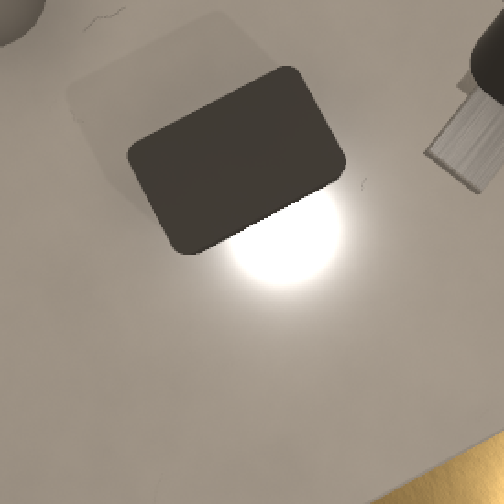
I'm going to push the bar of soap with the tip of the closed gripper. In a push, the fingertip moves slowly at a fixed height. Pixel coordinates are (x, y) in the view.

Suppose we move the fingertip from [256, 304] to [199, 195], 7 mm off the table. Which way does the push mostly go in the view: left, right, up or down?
up

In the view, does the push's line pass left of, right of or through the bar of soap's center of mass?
Left of it

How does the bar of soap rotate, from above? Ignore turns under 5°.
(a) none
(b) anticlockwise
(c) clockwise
c
